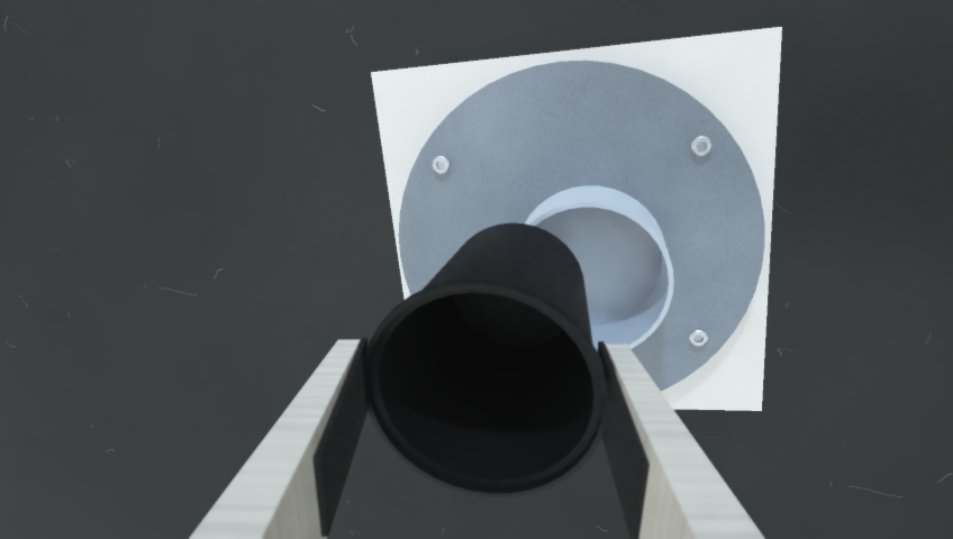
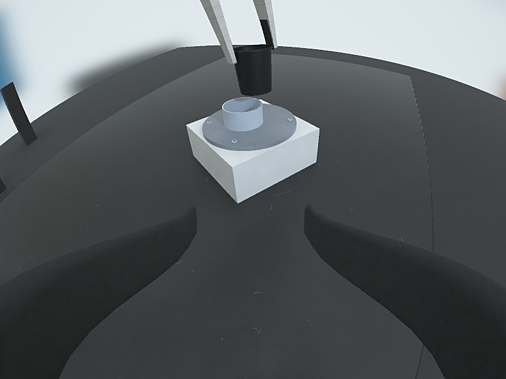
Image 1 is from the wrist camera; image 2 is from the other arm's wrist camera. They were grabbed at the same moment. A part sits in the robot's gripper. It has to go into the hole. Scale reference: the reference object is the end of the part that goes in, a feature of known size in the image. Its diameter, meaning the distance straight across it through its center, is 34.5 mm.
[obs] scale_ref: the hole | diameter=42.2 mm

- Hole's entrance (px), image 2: (241, 104)
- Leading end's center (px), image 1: (515, 288)
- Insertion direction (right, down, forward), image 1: [0.20, -0.32, 0.93]
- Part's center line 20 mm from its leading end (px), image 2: (254, 73)
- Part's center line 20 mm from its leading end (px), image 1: (504, 323)
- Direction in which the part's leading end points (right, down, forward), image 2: [0.11, 0.76, 0.65]
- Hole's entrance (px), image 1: (586, 283)
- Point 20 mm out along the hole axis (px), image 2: (240, 87)
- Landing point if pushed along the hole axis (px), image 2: (256, 101)
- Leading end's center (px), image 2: (256, 90)
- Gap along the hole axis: 13.3 mm
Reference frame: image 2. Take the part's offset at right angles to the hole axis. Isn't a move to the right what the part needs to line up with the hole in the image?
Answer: No
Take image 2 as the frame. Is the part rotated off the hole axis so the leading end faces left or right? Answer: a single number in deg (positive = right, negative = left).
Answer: +2
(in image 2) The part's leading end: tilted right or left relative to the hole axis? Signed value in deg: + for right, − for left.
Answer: +2
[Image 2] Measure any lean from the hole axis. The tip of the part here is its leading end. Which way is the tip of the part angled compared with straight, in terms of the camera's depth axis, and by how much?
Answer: Toward the camera, 2°
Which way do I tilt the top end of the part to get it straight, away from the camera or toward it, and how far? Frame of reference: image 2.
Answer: Toward the camera, 2 degrees
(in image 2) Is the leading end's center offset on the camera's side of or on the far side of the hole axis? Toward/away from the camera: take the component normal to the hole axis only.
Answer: Far side
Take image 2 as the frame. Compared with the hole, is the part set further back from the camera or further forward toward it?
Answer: Further back
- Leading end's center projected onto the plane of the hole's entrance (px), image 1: (522, 271)
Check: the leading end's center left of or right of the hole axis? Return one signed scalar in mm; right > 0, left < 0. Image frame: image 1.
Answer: -17.6
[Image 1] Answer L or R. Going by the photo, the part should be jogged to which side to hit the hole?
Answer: R
